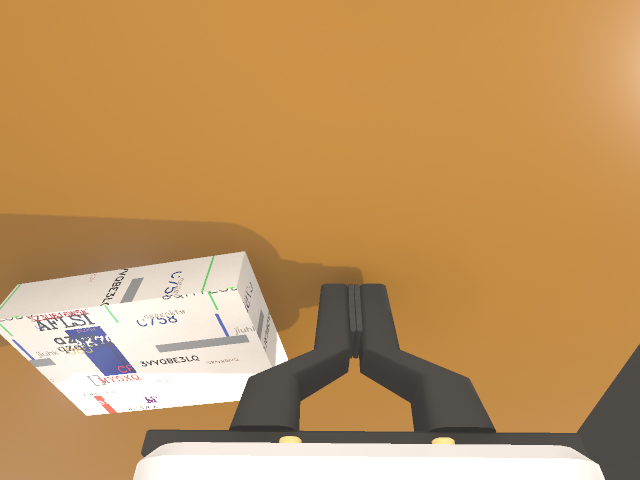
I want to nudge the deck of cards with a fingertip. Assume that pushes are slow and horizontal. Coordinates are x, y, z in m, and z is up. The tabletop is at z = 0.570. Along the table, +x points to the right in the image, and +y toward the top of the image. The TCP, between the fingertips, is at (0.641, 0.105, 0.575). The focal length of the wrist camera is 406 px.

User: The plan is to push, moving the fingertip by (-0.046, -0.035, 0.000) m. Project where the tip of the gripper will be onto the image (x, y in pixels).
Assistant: (230, 360)

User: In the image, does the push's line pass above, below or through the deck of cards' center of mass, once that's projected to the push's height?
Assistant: Below it

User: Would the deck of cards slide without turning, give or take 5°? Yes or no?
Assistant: No
